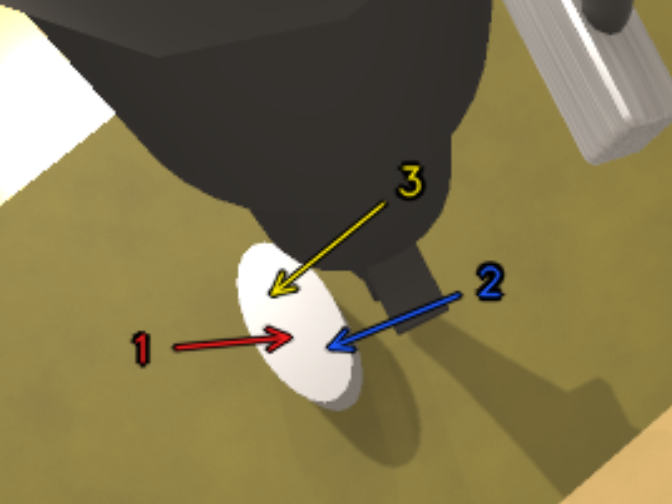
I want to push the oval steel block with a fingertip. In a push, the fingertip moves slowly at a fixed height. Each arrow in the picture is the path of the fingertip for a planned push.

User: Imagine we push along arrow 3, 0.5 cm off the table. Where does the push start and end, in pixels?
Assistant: From [383, 203] to [273, 293]

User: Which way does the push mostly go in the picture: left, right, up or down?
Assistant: left

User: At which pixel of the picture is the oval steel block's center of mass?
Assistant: [303, 331]

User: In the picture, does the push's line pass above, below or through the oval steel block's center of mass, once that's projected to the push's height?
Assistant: Above it

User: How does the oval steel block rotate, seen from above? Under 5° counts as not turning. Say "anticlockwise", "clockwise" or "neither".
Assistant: anticlockwise
